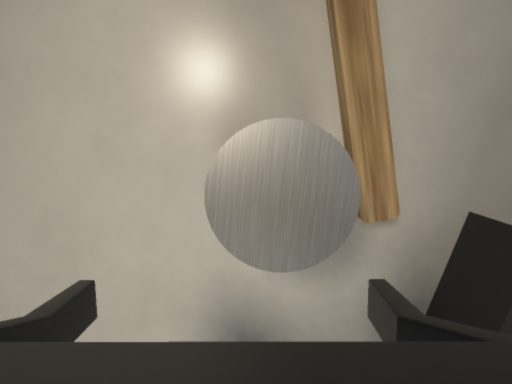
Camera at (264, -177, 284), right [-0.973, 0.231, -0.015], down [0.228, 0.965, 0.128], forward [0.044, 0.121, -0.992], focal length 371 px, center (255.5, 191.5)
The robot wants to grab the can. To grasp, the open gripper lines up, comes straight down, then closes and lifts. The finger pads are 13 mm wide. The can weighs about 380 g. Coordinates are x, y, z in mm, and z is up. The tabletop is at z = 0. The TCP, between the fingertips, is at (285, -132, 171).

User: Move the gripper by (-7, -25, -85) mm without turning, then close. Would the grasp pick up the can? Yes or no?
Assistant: No

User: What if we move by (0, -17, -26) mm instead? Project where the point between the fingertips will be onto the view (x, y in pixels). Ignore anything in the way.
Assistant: (226, 230)

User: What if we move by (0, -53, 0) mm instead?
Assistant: (189, 135)
